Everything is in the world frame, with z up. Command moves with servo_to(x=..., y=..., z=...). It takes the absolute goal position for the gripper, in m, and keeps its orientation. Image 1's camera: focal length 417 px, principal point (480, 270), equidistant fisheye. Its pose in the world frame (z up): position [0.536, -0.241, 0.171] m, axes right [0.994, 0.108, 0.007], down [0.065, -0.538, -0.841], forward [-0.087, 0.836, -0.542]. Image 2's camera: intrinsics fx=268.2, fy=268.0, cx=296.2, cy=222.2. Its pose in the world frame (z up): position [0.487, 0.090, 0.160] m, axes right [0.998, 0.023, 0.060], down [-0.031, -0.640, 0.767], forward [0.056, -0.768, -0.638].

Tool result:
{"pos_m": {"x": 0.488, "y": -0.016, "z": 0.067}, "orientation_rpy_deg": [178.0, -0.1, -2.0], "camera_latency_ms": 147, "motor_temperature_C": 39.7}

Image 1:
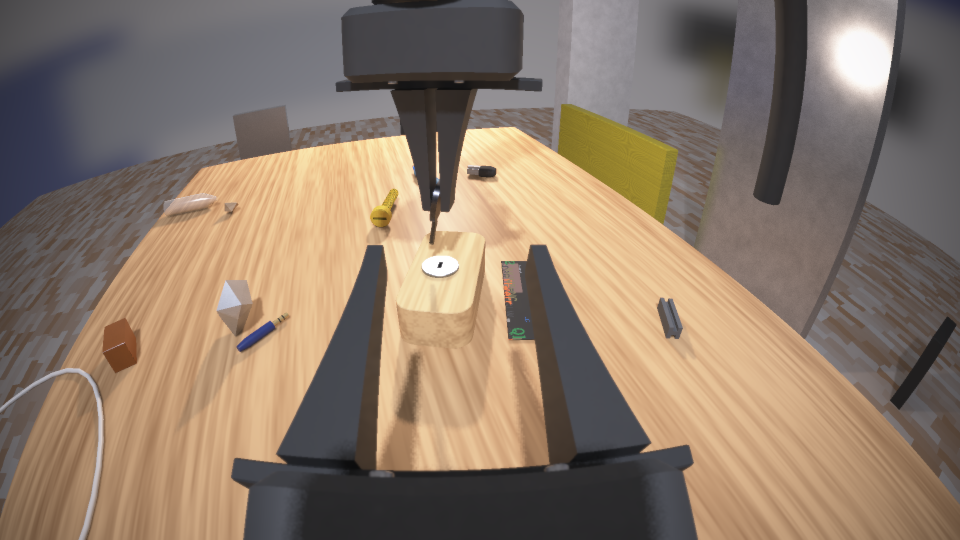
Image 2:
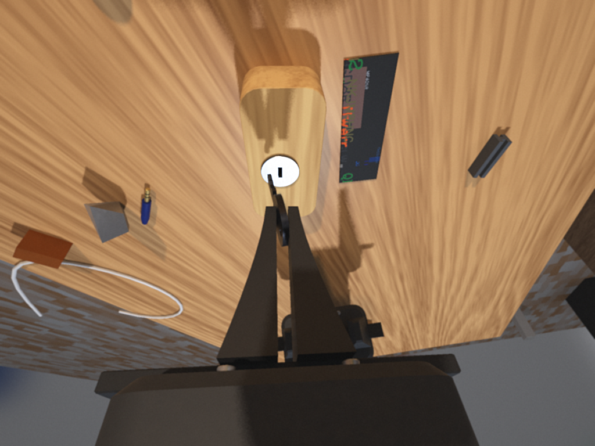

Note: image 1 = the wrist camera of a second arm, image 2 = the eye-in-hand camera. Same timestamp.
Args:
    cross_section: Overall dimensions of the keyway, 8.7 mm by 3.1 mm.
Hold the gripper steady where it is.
servo_to(x=0.488, y=-0.016, z=0.067)
